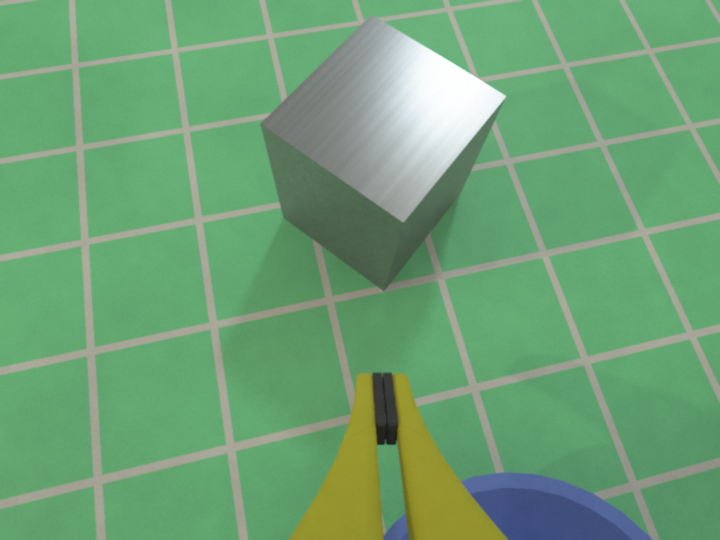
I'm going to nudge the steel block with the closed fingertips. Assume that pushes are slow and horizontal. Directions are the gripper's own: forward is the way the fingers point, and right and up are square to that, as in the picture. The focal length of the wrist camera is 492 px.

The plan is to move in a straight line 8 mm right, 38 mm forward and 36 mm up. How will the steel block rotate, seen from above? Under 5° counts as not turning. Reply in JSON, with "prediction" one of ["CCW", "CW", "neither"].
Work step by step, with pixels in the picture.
The push goes from [381, 381] to [409, 195].
In the picture, it goes mostly up.
The center of mass is at [378, 166]. Projected to the push's height, it's at [380, 154].
The push's line passes right of the center of mass.
Pushing up, right of the center of mass, turns it counterclockwise.
Answer: {"prediction": "CCW"}

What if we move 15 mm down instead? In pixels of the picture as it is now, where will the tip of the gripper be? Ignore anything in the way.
[378, 426]
